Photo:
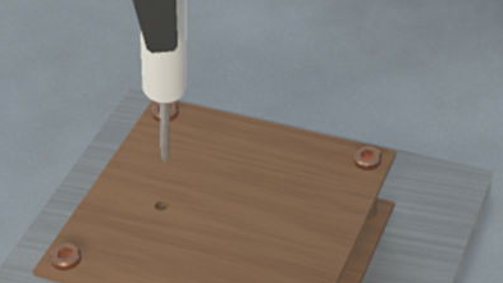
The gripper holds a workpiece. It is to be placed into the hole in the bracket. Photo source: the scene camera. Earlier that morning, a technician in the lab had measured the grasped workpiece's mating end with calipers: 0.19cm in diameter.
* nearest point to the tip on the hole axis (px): (154, 164)

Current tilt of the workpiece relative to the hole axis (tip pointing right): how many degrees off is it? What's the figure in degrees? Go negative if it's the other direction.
-5
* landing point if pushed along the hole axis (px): (172, 204)
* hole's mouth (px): (161, 205)
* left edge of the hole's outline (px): (154, 206)
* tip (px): (165, 163)
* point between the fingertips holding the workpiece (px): (162, 19)
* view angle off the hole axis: 45°
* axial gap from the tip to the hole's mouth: 13.2 mm

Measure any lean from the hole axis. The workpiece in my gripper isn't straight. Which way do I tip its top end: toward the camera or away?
Away from the camera.

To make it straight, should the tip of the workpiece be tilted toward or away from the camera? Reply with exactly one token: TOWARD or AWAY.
TOWARD
